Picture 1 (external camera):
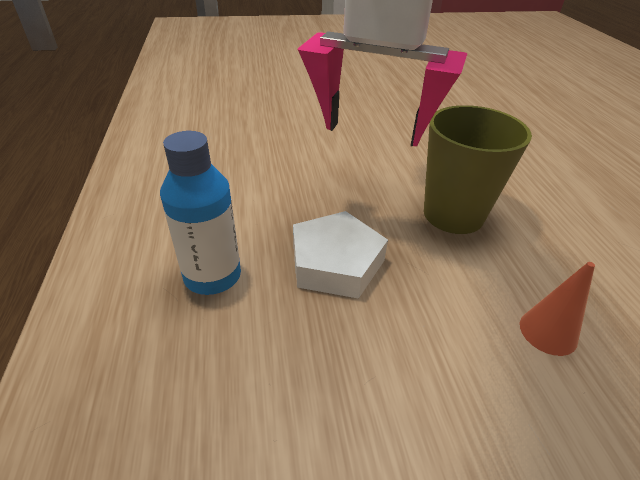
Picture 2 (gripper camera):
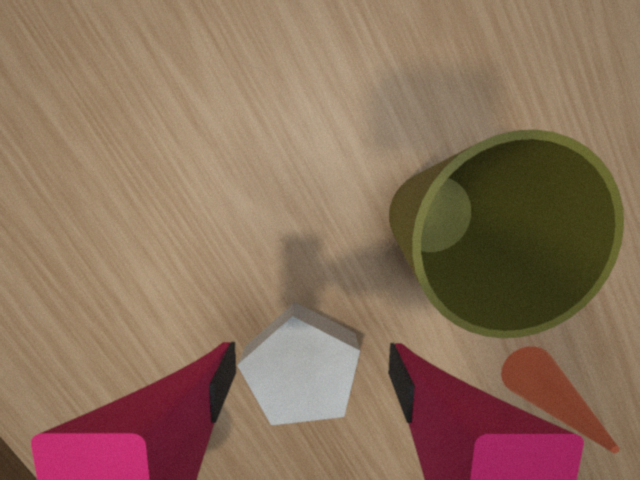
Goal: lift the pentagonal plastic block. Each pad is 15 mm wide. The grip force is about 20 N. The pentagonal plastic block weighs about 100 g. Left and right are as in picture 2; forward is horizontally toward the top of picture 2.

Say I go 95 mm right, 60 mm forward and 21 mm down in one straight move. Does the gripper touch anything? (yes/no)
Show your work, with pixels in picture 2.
Path of the gripper's tip: (312, 357) to (519, 210)
Height above the table: 98 mm to 77 mm
After 22 mm, a finger hits the cup at (446, 315).
Answer: yes
